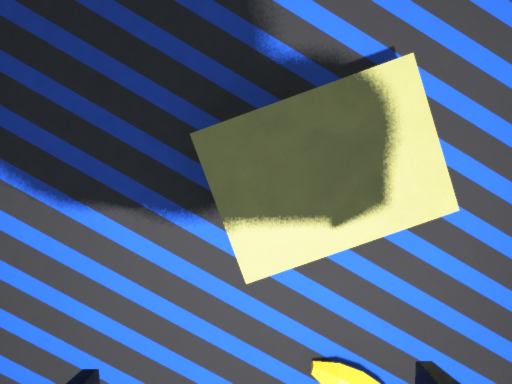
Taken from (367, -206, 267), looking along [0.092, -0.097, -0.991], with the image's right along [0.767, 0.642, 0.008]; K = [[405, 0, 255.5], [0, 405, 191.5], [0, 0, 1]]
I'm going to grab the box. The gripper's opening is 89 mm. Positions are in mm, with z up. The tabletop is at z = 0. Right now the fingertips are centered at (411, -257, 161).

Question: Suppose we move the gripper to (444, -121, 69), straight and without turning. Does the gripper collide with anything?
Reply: No.
